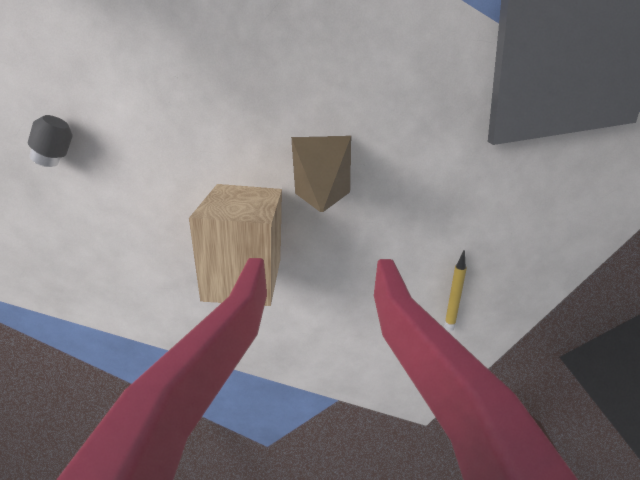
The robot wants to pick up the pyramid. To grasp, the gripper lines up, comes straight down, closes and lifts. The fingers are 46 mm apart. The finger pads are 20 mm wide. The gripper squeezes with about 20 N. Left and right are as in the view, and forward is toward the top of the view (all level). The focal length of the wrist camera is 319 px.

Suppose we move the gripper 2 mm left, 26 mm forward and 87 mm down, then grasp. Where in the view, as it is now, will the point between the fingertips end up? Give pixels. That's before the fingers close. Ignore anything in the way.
(318, 158)

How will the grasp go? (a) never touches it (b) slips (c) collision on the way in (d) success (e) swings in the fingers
a
